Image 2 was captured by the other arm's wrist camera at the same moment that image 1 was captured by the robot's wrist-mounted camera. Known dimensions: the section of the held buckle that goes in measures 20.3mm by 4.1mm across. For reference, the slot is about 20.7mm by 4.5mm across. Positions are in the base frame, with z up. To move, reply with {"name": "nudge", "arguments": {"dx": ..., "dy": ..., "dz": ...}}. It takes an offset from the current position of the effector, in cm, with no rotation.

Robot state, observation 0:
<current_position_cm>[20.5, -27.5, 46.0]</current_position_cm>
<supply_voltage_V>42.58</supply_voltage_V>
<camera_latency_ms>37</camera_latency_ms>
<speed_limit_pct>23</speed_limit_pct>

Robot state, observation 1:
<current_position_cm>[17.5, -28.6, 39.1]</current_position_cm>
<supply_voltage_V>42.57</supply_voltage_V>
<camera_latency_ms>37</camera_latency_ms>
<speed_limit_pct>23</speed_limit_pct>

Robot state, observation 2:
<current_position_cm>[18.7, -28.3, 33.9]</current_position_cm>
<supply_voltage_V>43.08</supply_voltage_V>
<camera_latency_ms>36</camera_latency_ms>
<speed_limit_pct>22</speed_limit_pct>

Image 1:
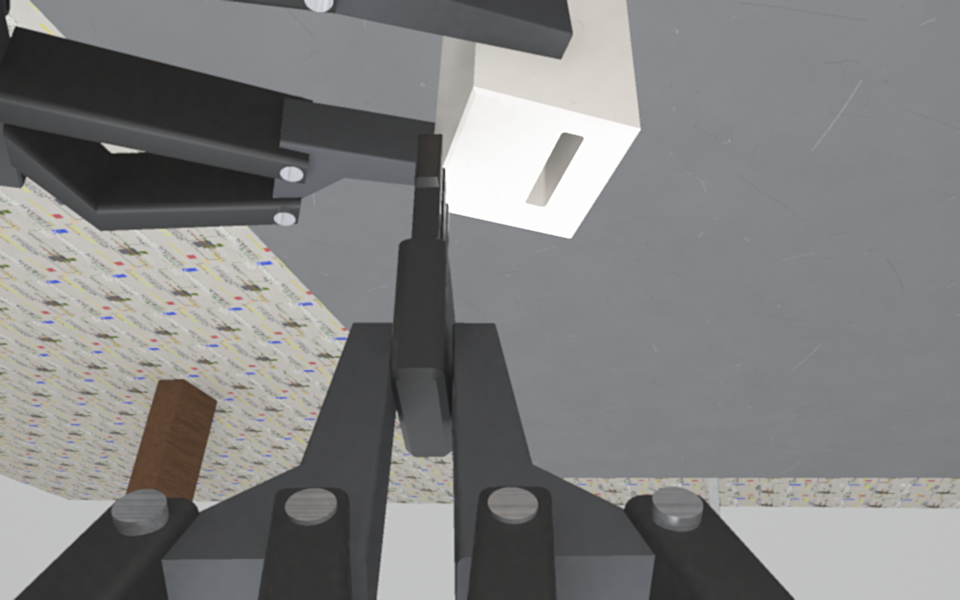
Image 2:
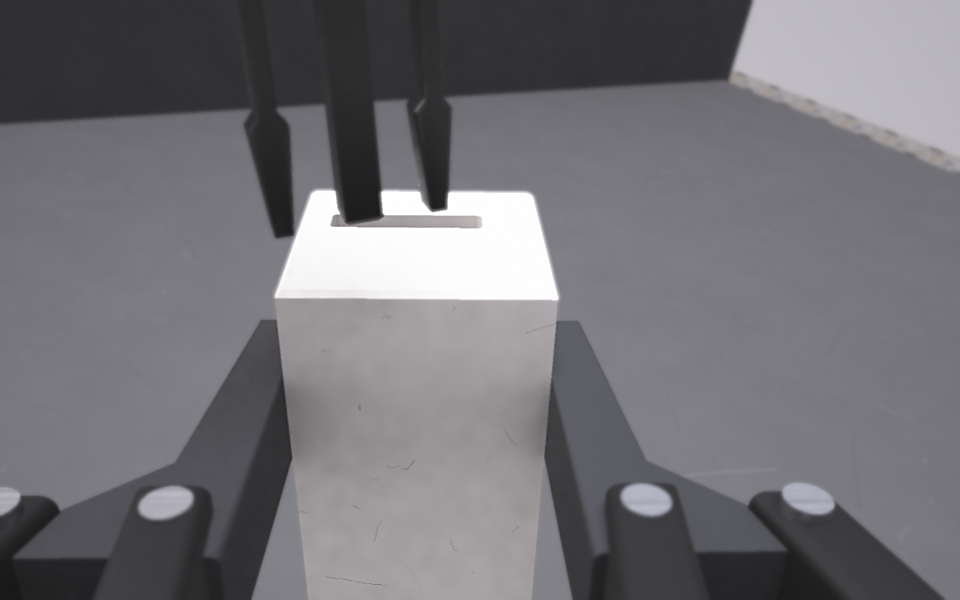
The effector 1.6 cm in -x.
{"name": "nudge", "arguments": {"dx": -1.6, "dy": 0.0, "dz": 0.0}}
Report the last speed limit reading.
22%
